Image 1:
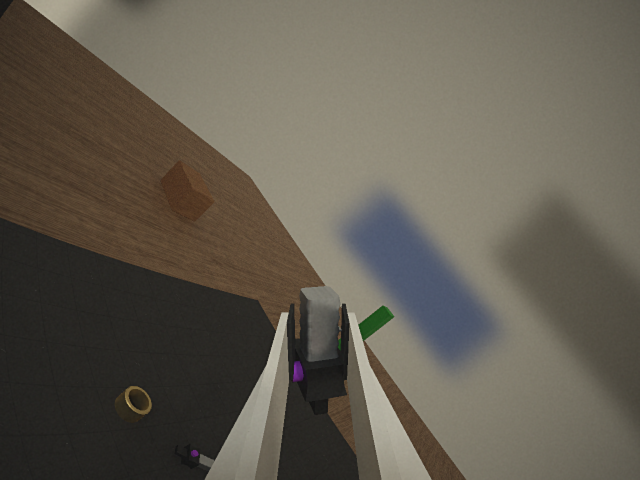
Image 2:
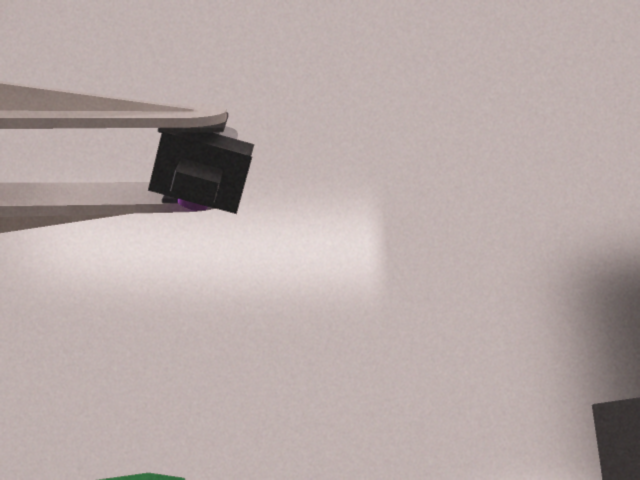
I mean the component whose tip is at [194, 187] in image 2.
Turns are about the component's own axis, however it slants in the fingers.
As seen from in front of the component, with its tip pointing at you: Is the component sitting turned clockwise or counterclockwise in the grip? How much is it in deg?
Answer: 16° clockwise
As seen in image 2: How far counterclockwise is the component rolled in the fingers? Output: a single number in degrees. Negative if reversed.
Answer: -16
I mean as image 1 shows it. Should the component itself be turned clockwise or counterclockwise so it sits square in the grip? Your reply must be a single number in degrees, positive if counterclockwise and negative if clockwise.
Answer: -16
